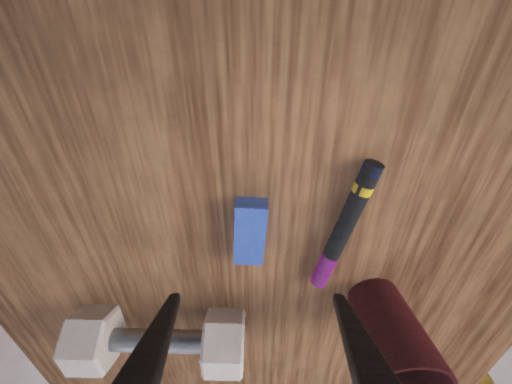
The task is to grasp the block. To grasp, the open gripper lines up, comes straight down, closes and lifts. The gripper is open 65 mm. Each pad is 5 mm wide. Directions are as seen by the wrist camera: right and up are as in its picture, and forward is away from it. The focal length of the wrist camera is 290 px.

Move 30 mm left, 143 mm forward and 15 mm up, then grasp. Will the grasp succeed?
No

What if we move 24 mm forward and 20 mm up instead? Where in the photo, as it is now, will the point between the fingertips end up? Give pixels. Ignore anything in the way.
(256, 240)

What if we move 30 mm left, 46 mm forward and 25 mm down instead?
(204, 311)
